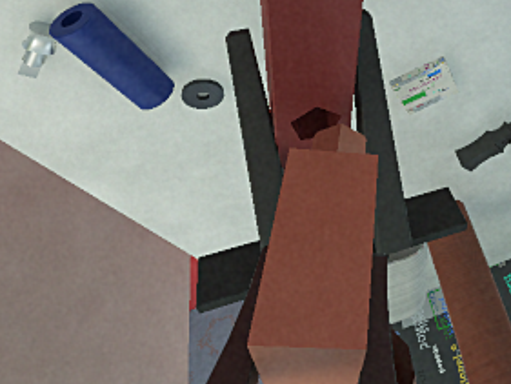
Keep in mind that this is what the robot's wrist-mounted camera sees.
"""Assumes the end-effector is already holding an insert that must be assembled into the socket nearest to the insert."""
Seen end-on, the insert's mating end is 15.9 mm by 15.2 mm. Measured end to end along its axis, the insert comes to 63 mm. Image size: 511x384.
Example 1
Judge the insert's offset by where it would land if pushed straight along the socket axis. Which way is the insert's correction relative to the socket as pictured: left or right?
Left
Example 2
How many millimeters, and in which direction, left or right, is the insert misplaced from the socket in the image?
6.4 mm, right
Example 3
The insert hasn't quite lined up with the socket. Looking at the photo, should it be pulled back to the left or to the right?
It should be pulled back to the left.
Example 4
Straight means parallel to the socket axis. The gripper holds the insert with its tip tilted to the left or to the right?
The tip is tilted to the right.
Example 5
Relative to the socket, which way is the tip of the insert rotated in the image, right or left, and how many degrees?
Right, 18 degrees
